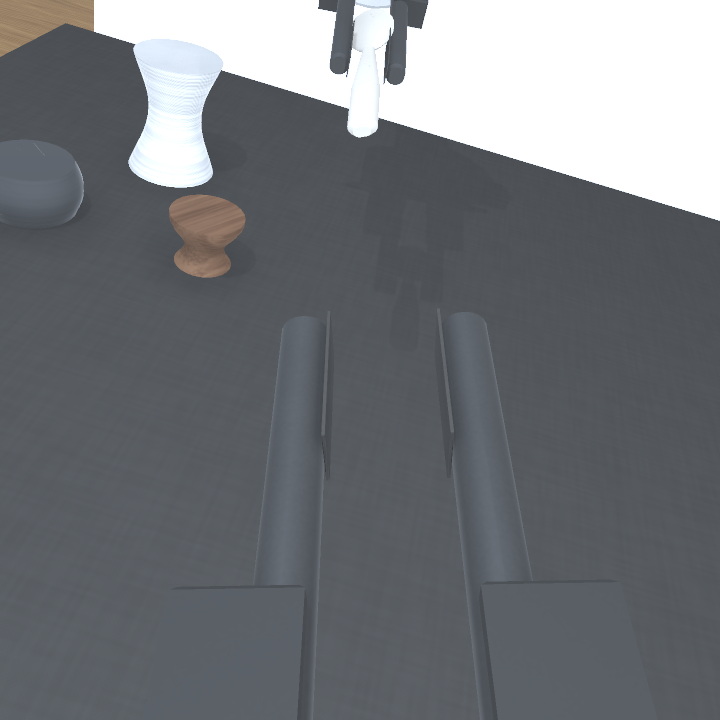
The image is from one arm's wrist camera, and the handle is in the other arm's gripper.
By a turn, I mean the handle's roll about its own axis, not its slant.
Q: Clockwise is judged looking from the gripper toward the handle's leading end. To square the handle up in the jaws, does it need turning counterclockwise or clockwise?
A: Counterclockwise
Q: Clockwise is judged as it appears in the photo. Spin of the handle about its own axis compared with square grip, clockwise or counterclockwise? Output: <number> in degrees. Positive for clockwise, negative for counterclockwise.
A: -22
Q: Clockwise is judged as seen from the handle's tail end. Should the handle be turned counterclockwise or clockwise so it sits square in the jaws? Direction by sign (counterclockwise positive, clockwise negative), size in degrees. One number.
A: 22
